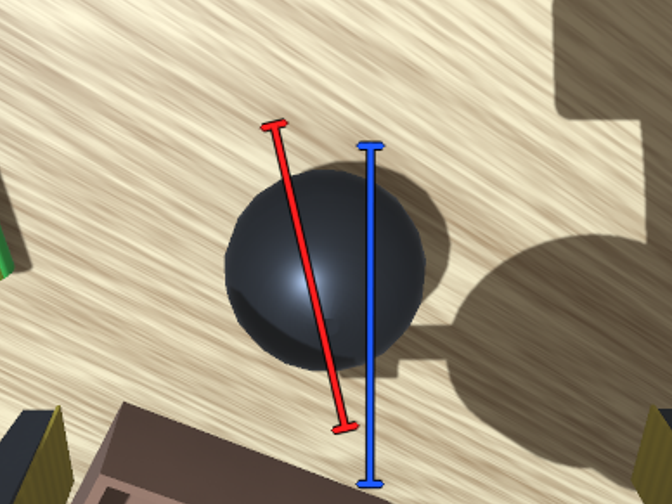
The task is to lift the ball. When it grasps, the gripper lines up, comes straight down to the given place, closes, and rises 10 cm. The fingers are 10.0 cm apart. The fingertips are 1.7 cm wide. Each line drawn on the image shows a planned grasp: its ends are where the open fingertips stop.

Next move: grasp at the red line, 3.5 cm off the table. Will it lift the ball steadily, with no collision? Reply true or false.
true
